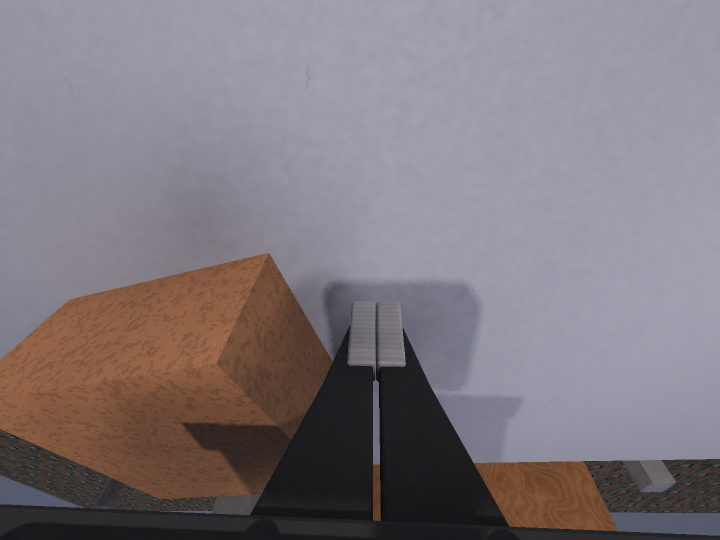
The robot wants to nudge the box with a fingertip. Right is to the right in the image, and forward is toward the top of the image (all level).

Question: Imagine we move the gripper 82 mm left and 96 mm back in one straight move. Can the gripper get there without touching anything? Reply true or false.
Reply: false

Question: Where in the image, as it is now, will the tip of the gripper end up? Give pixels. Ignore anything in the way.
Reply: [203, 441]

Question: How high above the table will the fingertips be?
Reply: 32 mm

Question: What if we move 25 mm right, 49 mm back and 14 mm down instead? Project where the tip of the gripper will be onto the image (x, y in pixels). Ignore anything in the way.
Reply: [431, 369]

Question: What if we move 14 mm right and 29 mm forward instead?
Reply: [443, 221]

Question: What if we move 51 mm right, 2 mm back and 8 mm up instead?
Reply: [566, 343]

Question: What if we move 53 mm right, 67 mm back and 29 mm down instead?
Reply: [477, 365]

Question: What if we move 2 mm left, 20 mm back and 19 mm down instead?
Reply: [367, 311]
